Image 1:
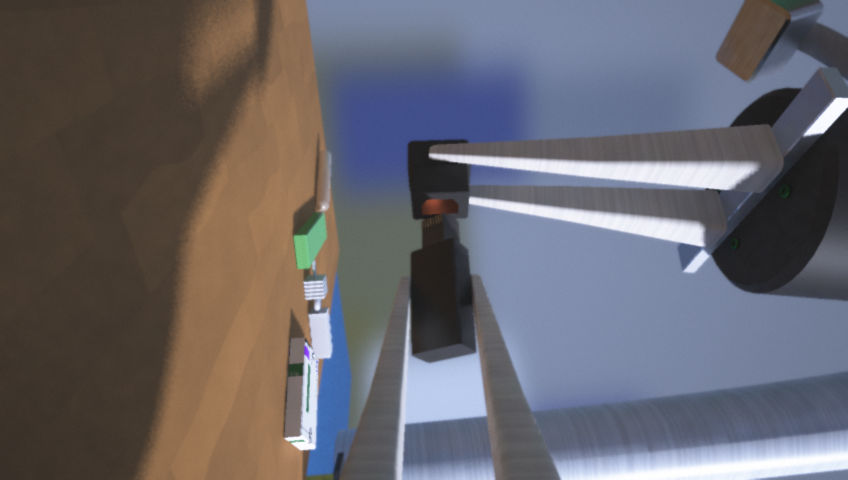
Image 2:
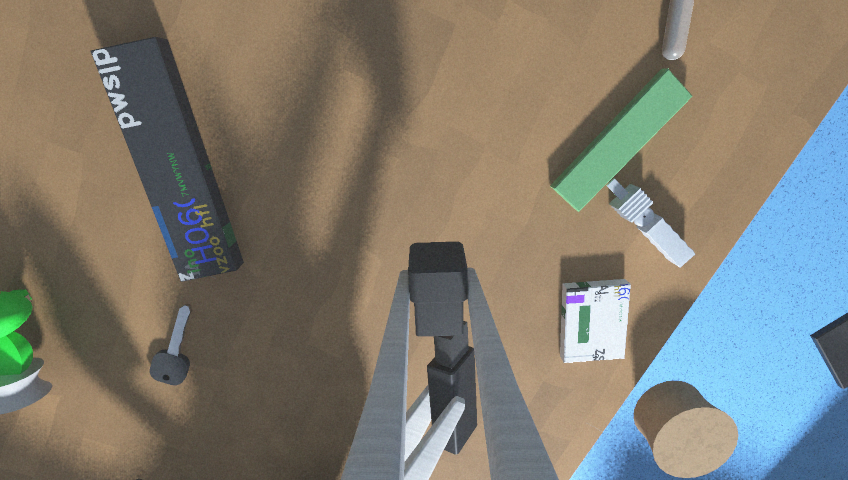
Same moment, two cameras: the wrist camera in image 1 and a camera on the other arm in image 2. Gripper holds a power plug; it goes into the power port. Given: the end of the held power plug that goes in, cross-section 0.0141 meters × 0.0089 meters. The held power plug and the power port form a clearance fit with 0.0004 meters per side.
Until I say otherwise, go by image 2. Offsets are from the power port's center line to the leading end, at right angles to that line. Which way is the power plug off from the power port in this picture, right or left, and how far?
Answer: Right, 4.0 mm

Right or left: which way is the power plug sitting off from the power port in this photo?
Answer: right

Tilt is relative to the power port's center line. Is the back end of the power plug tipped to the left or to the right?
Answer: right

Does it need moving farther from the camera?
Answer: No.

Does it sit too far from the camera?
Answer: Yes.
